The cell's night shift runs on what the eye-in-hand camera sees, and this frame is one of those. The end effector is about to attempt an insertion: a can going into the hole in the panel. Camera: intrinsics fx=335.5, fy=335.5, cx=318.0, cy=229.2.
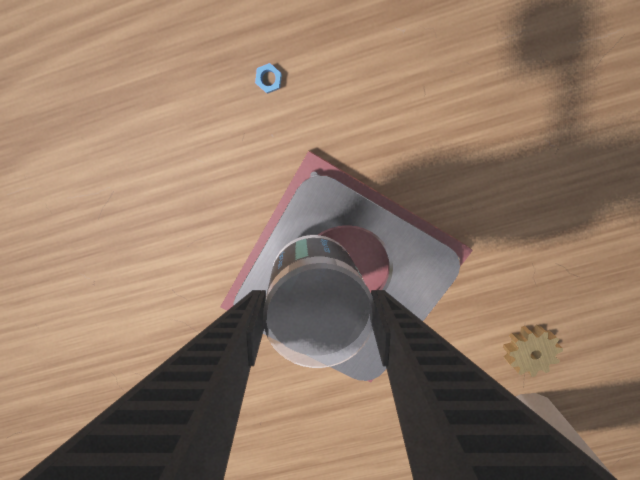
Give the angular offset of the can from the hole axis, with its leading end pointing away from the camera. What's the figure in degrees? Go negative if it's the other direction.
+5
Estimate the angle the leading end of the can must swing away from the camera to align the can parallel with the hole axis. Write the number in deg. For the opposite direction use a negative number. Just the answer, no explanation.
-5
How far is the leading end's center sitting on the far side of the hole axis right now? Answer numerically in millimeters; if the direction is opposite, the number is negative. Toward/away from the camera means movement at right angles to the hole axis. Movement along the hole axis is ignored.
-7.7
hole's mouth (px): x=345, y=270
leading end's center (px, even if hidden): x=313, y=274
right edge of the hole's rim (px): x=390, y=266
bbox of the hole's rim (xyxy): [302, 228, 390, 309]
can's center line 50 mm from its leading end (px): x=318, y=305
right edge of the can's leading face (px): x=350, y=270
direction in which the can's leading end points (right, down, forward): [-0.07, -0.20, 0.98]
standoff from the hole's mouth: 19.5 mm
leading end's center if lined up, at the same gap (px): x=348, y=282
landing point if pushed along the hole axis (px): x=313, y=263
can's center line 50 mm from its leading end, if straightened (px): x=311, y=314
